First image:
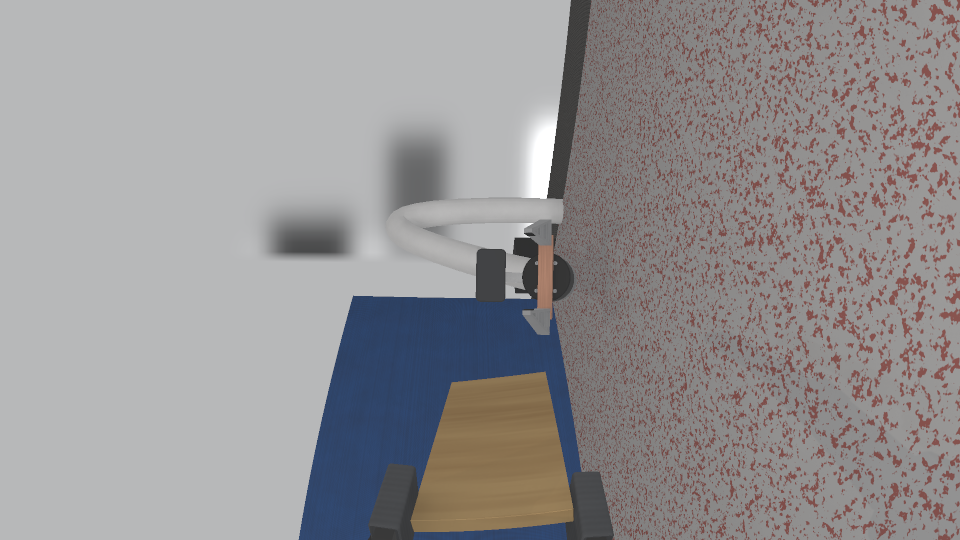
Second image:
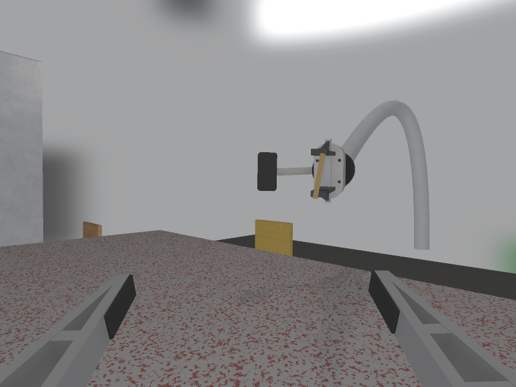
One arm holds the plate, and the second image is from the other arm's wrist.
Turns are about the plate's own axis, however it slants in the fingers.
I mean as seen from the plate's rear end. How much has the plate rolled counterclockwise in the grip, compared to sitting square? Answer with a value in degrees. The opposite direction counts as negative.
9.5

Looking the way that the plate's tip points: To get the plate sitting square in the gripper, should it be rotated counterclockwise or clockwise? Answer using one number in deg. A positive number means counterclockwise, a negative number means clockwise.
-9.5
